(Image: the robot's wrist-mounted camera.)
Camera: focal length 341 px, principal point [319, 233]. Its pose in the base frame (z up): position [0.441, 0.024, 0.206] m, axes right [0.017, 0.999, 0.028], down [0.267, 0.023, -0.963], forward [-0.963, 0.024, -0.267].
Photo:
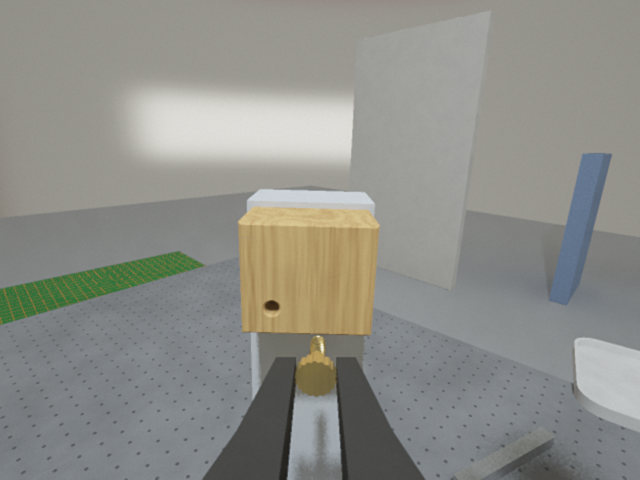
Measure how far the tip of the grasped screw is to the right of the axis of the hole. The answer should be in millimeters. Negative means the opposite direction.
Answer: +20.4
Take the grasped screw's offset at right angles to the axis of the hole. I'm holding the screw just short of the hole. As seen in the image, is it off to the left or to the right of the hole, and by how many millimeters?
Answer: To the right, 20.4 mm
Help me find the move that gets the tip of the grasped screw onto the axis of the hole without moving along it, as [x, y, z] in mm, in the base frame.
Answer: [-0.4, -19.4, 10.9]
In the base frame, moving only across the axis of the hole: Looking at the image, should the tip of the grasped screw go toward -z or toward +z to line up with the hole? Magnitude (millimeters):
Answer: 10.9 mm +z
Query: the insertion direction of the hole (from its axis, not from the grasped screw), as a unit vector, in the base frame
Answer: [-1.00, 0.02, 0.00]
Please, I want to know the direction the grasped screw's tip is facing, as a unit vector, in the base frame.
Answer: [-1.00, 0.05, 0.01]
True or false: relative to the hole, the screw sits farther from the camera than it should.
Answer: True
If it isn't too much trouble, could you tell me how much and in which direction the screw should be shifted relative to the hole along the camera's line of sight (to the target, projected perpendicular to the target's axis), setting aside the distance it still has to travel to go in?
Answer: 8.7 mm toward the camera
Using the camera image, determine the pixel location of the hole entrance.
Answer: [271, 308]
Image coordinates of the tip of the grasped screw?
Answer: [318, 342]
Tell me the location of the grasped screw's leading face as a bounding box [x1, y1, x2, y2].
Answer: [311, 335, 325, 348]
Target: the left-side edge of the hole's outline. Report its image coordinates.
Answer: [264, 307]
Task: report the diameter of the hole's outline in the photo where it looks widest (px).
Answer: 15
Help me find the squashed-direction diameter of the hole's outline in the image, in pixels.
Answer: 14
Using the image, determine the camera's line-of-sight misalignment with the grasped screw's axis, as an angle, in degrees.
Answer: 34
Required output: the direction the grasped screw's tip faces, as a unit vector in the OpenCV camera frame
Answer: [0.04, -0.28, 0.96]
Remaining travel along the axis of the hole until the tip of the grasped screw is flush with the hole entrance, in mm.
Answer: 6.3 mm
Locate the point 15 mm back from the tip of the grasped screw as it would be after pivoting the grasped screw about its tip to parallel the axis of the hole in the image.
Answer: [318, 366]
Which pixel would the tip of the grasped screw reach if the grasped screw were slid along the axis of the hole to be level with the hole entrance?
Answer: [318, 333]
